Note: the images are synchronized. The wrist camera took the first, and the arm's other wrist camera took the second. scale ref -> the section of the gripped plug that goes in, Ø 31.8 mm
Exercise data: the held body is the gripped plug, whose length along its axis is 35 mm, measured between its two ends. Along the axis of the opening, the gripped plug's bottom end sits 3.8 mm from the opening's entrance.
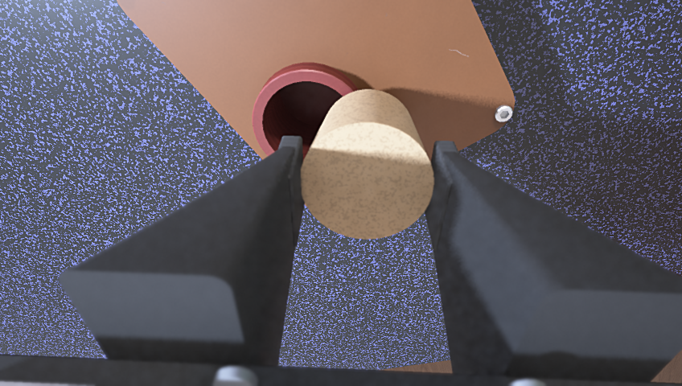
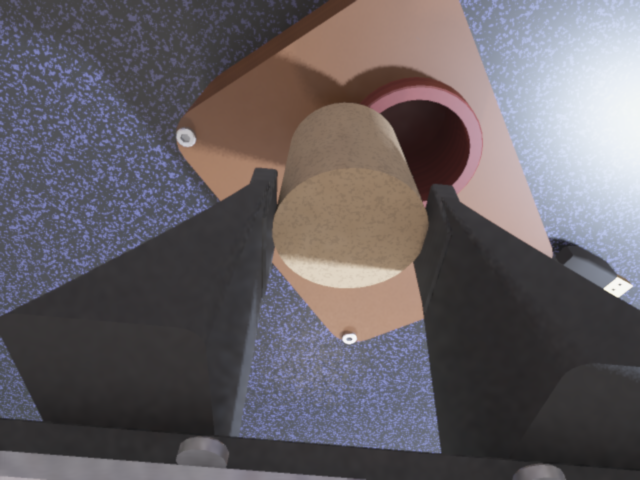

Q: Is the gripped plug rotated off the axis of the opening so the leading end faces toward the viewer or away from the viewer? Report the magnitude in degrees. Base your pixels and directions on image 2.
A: 5° toward
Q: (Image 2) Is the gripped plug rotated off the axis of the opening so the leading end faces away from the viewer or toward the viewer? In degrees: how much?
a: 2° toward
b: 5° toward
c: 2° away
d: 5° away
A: b
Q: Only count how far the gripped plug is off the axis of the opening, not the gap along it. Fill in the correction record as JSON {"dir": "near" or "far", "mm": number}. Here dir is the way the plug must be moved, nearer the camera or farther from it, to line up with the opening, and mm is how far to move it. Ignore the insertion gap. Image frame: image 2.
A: {"dir": "far", "mm": 6}
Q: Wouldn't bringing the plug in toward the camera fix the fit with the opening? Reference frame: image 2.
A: No
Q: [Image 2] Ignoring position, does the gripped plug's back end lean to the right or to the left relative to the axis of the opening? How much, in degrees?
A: 1° right
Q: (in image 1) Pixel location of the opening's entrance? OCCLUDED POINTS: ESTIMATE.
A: [309, 127]
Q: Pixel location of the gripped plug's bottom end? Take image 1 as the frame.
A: [367, 134]
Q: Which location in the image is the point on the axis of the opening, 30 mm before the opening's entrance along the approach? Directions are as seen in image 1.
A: [297, 175]
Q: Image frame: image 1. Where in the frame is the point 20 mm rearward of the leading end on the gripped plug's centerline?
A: [366, 160]
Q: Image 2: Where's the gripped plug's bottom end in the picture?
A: [343, 154]
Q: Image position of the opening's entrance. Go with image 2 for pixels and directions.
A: [412, 155]
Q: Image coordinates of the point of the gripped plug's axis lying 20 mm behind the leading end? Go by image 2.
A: [346, 196]
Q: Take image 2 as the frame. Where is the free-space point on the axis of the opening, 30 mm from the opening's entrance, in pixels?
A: [430, 211]
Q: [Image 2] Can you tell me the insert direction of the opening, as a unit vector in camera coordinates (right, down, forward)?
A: [0.04, -0.58, 0.81]
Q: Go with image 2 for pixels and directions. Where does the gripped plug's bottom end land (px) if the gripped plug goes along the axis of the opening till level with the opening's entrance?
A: [343, 148]
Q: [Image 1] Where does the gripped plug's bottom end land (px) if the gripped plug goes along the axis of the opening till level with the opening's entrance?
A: [367, 129]
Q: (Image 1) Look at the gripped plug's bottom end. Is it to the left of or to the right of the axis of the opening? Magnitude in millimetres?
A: 20 mm right
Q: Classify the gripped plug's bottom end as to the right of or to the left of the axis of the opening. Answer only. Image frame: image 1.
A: Right
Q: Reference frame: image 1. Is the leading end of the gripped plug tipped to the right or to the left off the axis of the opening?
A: Right
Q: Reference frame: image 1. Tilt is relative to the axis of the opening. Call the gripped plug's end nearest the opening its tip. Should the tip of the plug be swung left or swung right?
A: It should be swung left.
